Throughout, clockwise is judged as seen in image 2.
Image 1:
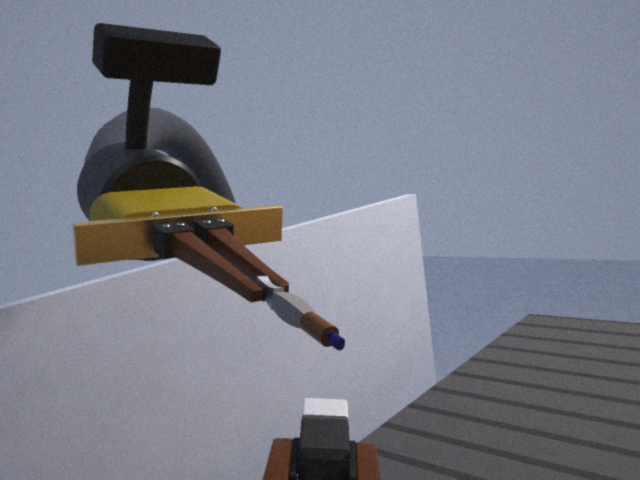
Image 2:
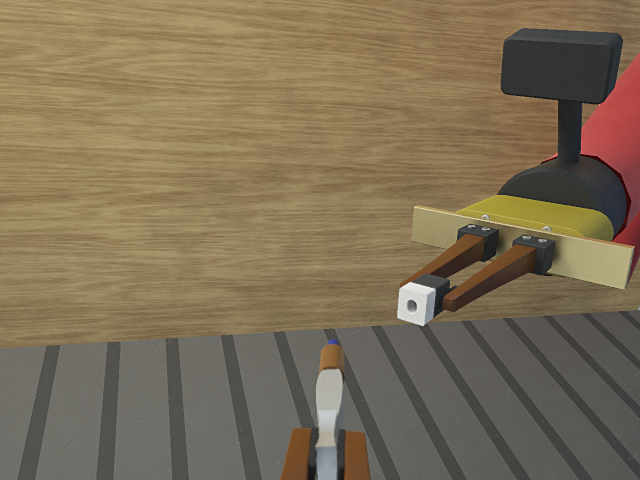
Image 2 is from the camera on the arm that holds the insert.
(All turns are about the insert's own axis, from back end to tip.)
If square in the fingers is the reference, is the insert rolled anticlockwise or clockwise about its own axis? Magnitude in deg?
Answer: 7 deg anticlockwise

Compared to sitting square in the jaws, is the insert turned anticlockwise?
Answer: yes
